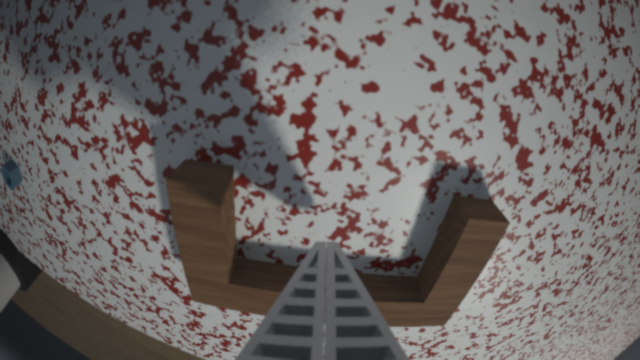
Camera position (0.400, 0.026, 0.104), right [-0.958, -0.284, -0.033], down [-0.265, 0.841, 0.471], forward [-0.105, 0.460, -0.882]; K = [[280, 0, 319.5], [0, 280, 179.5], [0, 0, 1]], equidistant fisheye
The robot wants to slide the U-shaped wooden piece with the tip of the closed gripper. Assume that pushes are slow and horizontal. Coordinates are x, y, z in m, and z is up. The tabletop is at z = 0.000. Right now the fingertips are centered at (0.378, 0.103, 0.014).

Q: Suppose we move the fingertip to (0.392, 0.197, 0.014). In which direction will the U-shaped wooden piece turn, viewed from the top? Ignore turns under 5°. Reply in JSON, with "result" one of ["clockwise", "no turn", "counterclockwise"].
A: {"result": "counterclockwise"}
